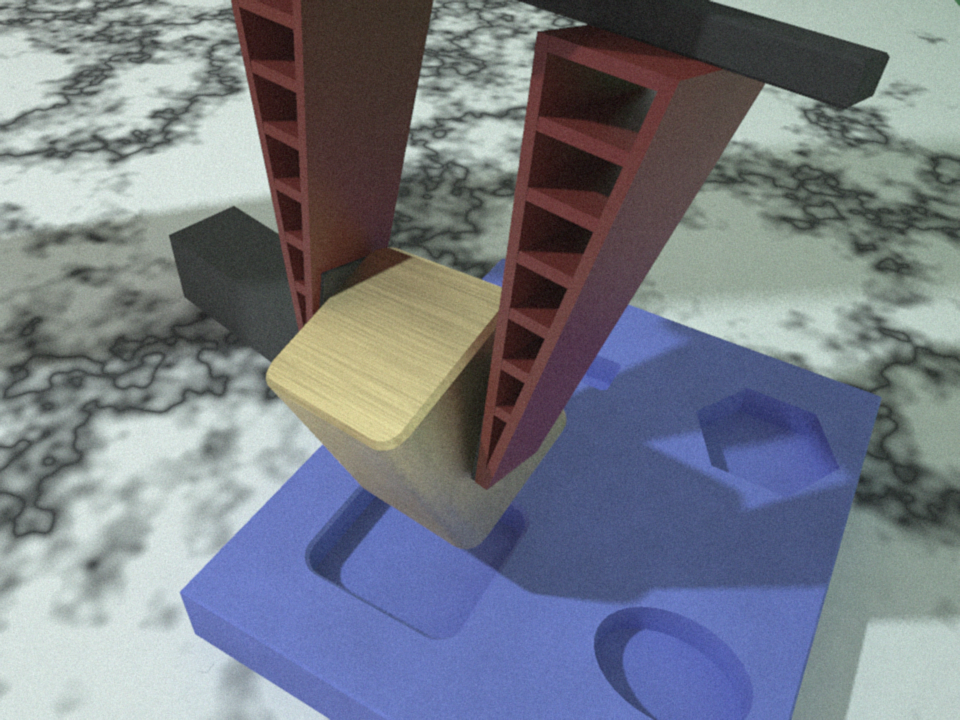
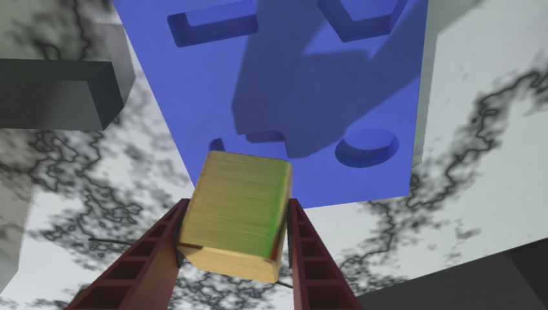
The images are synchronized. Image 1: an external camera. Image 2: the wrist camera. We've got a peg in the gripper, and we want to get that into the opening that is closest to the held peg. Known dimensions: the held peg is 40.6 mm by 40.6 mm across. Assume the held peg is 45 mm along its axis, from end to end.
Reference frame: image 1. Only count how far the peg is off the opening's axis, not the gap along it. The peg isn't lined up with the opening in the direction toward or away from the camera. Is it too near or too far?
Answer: Too far

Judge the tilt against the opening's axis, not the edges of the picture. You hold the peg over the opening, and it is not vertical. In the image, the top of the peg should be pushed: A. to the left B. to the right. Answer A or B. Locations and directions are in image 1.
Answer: B

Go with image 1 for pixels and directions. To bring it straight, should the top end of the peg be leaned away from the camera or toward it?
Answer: Lean it 9 degrees away from the camera.

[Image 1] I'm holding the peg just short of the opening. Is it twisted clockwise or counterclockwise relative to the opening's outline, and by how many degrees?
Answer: Clockwise, 10 degrees.

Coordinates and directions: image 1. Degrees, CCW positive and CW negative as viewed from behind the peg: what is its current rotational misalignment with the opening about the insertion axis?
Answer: -10°

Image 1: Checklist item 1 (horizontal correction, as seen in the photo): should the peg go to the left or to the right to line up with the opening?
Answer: Left

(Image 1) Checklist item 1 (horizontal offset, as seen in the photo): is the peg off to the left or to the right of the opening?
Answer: Right

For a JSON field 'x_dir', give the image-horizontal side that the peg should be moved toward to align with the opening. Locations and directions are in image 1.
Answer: left
